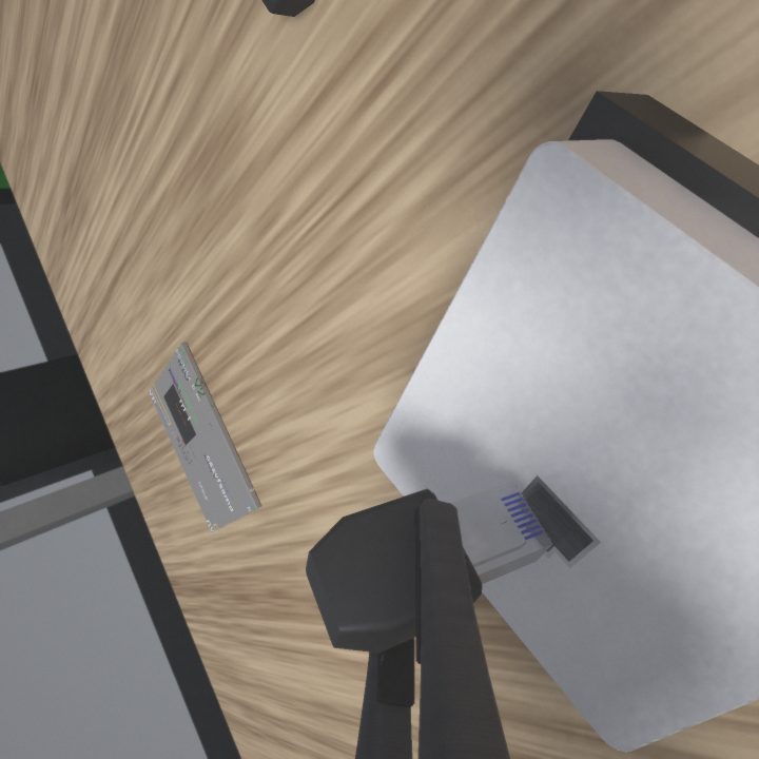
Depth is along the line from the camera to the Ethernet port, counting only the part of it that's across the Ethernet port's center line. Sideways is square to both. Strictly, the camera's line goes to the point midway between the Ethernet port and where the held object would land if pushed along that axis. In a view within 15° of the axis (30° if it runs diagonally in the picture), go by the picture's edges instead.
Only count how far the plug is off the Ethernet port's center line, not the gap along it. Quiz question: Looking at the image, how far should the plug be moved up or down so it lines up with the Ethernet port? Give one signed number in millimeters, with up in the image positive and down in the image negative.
-2.8 mm
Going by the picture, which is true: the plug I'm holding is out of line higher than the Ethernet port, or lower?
higher
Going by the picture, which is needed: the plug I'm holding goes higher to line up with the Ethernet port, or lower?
lower
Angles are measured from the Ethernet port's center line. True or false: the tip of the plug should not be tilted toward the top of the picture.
False
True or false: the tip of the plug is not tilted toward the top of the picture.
True
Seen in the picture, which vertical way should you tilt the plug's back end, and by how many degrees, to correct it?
Down, 13°
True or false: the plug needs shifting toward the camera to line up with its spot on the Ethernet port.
True
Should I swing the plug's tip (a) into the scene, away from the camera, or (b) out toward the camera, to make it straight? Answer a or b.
a
